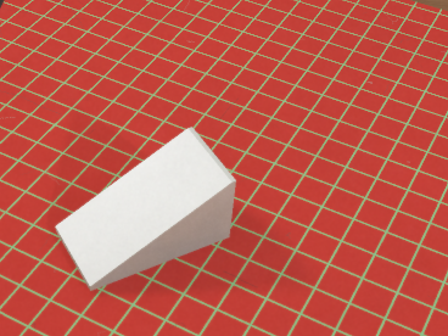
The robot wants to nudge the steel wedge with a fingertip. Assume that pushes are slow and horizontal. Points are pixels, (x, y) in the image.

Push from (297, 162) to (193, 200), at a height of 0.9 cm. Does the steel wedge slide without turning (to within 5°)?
Yes
